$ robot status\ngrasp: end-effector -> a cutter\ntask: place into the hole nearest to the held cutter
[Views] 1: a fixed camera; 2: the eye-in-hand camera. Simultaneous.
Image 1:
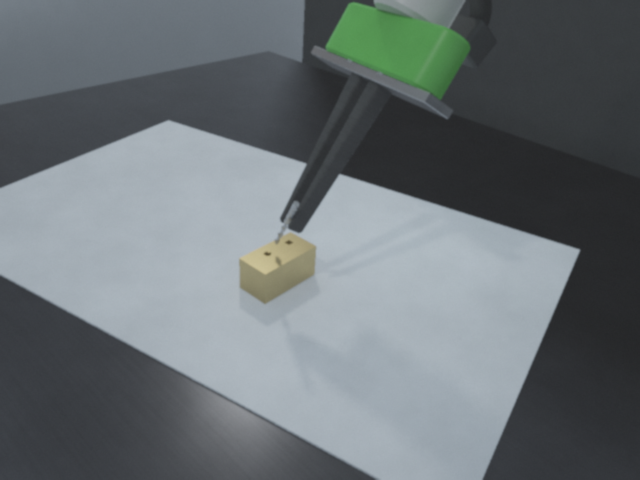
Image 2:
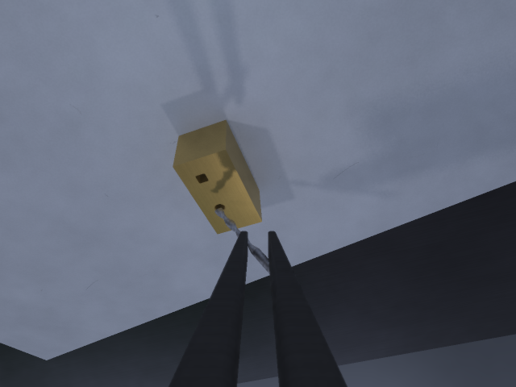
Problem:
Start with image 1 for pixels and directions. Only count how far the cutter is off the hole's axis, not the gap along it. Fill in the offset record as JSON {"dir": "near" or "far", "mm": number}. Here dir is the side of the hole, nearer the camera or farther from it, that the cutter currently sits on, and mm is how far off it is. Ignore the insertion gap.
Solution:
{"dir": "far", "mm": 3.0}

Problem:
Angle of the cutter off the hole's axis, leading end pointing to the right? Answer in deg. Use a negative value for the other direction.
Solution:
-12

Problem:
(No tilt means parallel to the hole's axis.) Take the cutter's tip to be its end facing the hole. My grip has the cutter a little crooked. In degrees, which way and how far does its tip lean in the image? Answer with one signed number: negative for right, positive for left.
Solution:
12°

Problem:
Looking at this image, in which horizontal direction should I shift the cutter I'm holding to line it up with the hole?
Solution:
To the left.

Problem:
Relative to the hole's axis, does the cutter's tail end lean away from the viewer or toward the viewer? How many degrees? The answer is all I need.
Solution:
31° toward

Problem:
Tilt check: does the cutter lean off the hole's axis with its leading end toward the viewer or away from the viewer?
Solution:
Away

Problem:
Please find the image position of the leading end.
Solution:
(275, 242)

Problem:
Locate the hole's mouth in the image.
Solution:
(267, 253)

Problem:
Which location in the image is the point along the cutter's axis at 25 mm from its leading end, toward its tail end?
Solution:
(284, 226)

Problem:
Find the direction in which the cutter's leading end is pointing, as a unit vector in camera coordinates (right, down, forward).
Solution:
[-0.29, 0.43, 0.85]

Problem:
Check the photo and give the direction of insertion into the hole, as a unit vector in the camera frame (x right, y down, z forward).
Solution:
[-0.06, 0.84, 0.54]

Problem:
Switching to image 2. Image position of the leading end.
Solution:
(218, 209)

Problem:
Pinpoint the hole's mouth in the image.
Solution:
(219, 208)

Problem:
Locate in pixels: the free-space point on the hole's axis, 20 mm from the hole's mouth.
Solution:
(219, 237)

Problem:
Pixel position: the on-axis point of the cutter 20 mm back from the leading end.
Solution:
(241, 235)

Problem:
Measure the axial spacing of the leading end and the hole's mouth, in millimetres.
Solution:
7.7

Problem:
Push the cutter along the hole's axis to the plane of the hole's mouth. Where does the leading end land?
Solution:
(218, 198)

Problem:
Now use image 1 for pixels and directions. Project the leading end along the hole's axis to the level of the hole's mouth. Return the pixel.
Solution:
(275, 251)
